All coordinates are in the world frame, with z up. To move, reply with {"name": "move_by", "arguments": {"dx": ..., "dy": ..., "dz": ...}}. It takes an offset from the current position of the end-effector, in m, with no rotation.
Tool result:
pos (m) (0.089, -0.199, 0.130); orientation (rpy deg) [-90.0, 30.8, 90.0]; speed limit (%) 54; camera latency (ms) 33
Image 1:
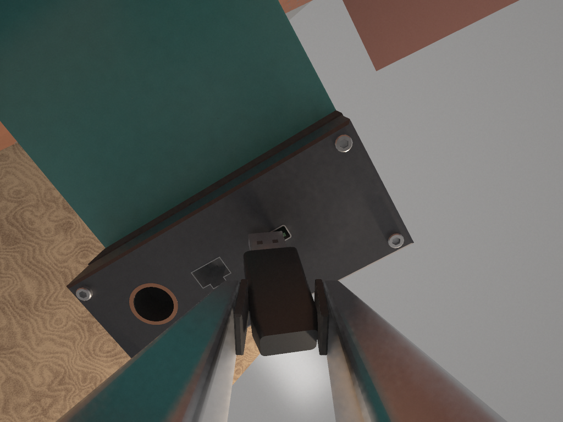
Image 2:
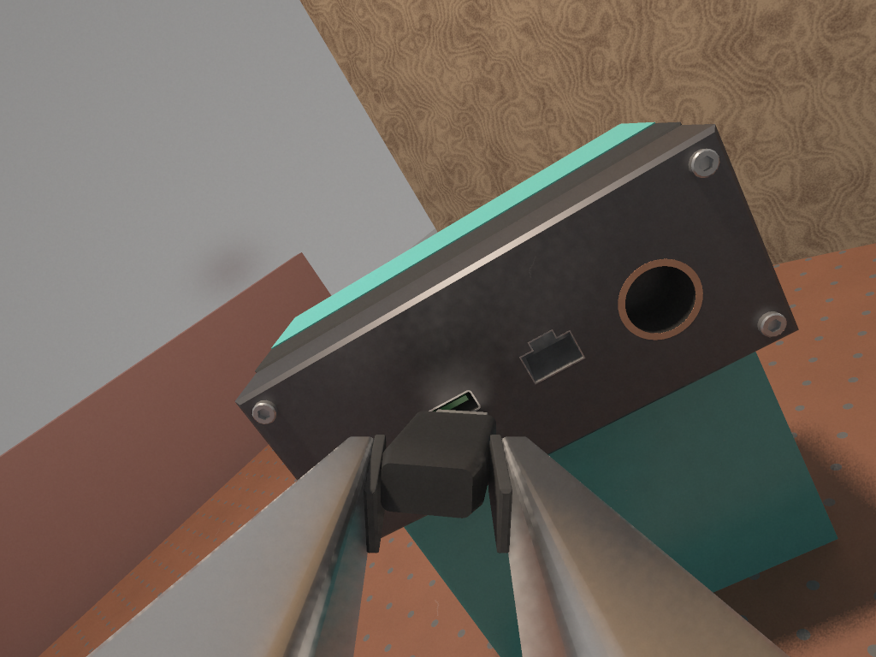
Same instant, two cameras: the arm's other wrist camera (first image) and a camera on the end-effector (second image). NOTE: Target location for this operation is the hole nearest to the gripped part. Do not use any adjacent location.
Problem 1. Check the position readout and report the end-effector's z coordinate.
0.130
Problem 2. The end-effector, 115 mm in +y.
{"name": "move_by", "arguments": {"dx": 0.000, "dy": 0.115, "dz": 0.000}}
